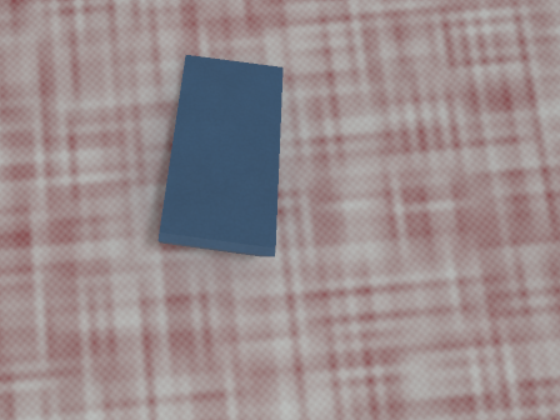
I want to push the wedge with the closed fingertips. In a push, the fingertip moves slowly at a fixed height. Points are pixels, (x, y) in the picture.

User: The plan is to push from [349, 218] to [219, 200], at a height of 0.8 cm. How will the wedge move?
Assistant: It slides, and turns clockwise by about 25° (seen from above).
